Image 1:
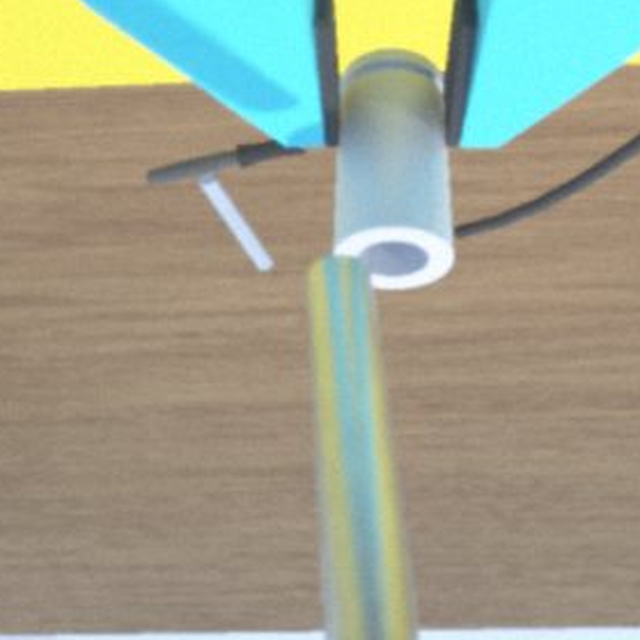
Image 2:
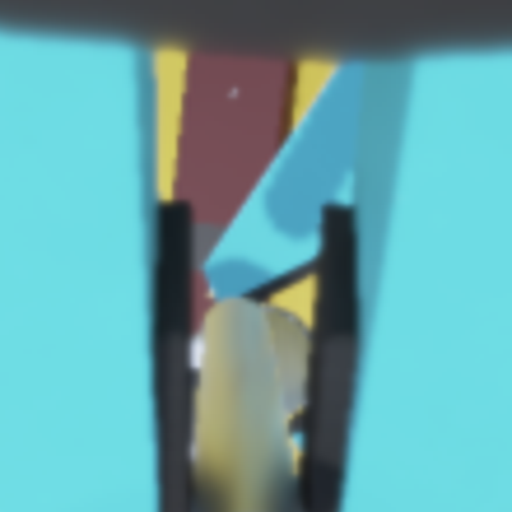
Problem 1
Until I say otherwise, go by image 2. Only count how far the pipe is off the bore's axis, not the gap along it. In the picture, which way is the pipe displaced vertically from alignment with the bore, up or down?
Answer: Up

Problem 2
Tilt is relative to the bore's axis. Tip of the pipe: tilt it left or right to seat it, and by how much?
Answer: Right by 15°

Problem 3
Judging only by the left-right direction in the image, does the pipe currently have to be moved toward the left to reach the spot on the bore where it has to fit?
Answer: Yes

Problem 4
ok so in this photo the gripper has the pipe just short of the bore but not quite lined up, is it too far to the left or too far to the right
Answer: too far to the right

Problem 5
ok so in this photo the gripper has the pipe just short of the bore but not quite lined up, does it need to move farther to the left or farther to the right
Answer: farther to the left
